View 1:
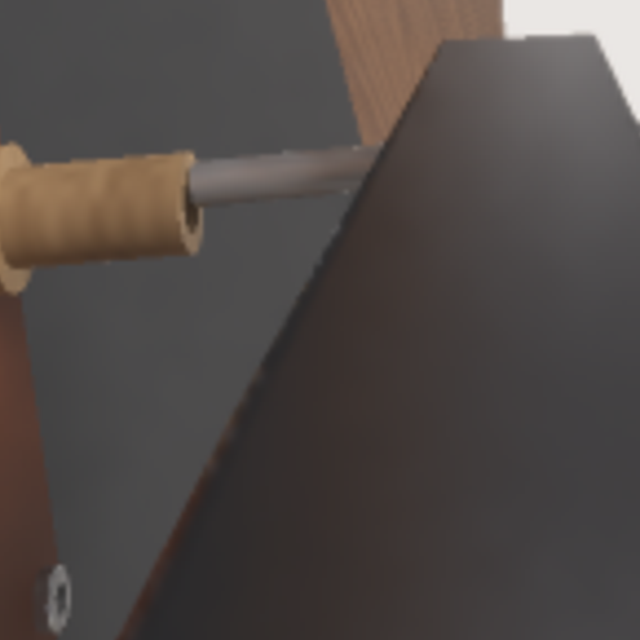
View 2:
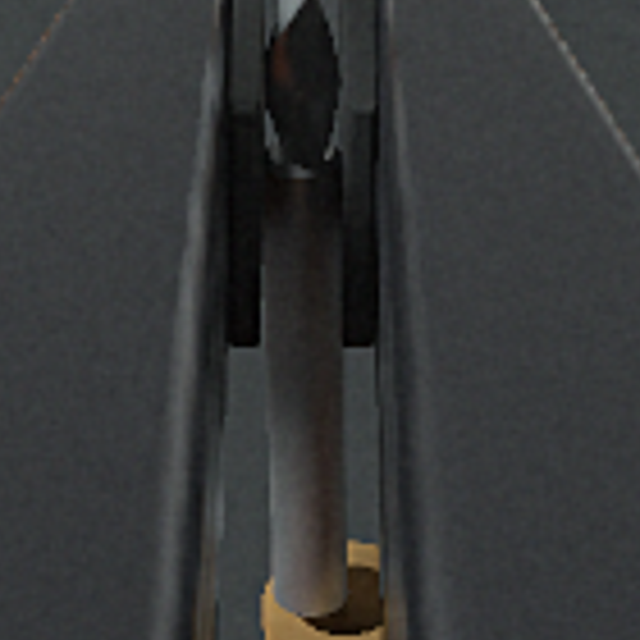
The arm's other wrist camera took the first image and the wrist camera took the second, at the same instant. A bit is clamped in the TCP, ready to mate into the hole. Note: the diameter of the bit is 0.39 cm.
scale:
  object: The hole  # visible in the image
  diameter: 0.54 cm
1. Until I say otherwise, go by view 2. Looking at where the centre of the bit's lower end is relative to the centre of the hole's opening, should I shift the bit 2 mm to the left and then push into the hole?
No. That move goes the wrong way. Swing the bit's rear end 2.9° toward the viewer, pivoting on its leading end. Shift the bit 2 mm to the right. Then guide it straight in.
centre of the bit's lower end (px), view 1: [190, 185]
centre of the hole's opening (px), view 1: [191, 203]
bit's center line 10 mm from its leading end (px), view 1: [305, 174]
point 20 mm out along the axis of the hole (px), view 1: [419, 183]
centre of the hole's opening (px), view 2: [347, 599]
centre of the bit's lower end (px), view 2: [310, 597]
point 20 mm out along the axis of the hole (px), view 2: [333, 277]
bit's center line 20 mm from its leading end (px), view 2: [303, 263]
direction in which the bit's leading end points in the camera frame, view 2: [0.02, 0.94, 0.34]
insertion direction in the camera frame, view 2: [0.04, 0.92, 0.39]
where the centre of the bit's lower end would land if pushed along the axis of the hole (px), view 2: [311, 601]
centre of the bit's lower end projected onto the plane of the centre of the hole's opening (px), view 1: [187, 185]

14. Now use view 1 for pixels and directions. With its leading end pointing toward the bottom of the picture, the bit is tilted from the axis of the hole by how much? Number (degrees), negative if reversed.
0.6

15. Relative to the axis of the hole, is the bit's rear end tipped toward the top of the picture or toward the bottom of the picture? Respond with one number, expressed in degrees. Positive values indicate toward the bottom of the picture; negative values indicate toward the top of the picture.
-0.6
